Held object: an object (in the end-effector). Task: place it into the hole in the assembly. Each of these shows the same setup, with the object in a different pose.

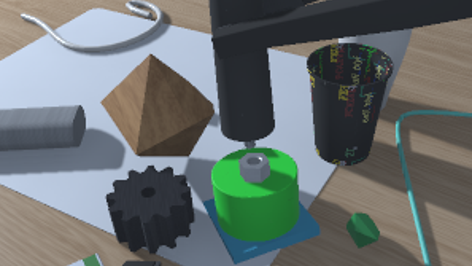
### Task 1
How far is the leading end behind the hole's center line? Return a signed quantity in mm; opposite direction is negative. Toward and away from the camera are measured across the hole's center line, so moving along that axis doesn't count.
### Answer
0.4

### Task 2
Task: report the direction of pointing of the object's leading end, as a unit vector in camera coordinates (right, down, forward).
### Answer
[0.07, 0.83, 0.55]

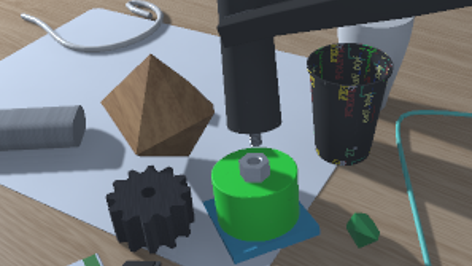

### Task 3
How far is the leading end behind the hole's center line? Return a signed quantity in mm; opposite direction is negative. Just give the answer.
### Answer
-4.3

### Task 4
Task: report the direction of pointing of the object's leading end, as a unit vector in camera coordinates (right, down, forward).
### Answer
[0.08, 0.91, 0.40]
